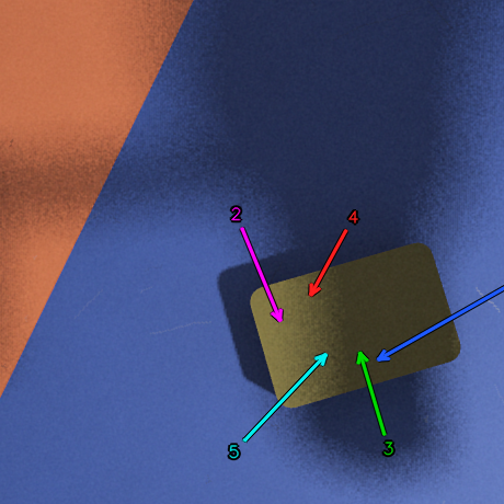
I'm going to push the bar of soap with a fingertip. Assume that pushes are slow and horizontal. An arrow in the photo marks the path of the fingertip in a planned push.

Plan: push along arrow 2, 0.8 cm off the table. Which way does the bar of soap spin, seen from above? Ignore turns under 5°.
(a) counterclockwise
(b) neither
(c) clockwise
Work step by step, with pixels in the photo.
The push goes from [242, 228] to [280, 319].
In the photo, it goes mostly down.
The center of mass is at [352, 324].
The push's line passes left of the center of mass.
Pushing down, left of the center of mass, turns it counterclockwise.
Answer: a
